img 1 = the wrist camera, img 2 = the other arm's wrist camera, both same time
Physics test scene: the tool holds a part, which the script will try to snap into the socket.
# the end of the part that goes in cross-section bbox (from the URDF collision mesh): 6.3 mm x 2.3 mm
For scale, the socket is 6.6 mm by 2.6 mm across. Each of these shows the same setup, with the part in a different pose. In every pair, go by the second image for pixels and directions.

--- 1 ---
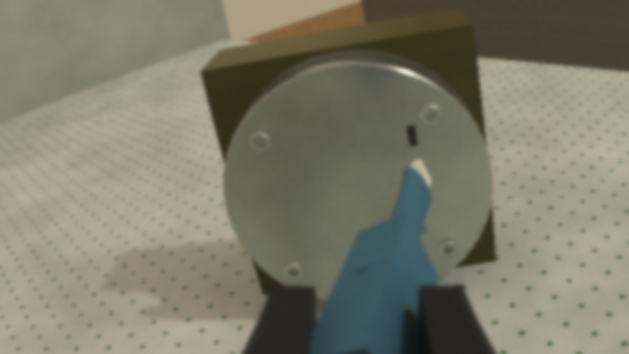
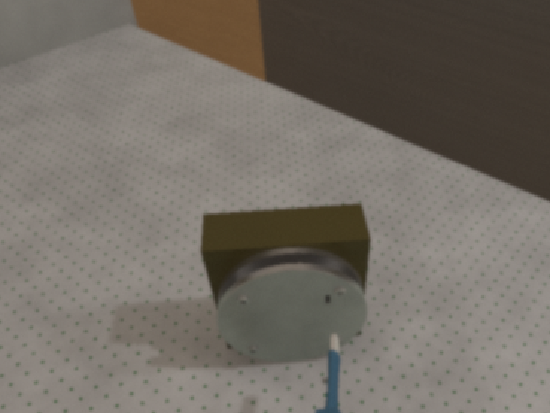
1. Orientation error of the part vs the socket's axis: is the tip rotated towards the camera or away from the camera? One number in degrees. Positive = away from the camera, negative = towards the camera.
+8
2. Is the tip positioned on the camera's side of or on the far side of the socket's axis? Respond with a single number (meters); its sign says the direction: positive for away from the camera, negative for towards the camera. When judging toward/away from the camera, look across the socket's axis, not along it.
-0.0011
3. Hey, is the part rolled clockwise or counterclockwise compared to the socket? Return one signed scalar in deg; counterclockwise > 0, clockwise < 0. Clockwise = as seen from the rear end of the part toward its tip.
+18
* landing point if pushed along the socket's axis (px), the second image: (328, 297)
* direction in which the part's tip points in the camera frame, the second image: [0.03, -0.70, 0.72]
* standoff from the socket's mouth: 0.0266 m

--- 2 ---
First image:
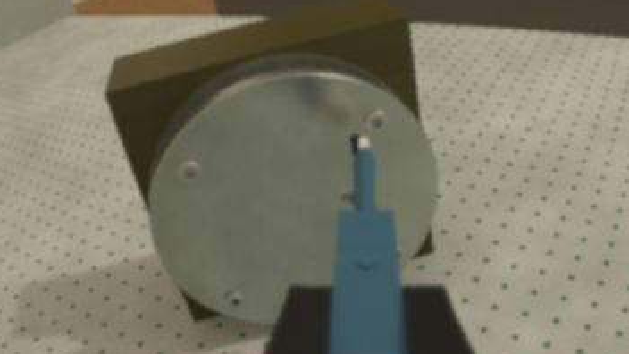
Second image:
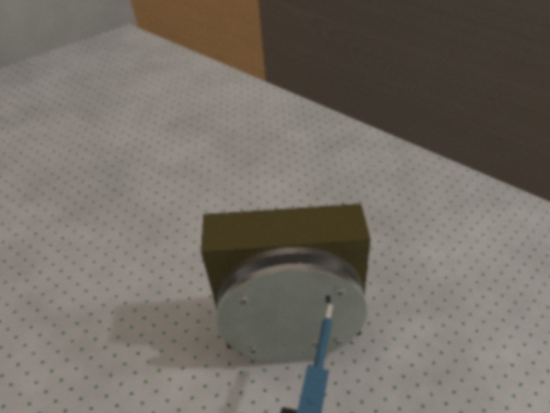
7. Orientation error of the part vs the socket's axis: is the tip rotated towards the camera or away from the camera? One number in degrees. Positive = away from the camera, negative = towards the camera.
+10
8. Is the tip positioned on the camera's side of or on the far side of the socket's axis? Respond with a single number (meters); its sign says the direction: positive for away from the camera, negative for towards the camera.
-0.0047
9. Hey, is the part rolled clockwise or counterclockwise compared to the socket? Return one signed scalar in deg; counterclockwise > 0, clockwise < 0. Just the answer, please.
-9
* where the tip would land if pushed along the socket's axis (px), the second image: (327, 293)
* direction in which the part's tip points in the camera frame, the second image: [0.12, -0.67, 0.73]
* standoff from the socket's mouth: 0.0103 m
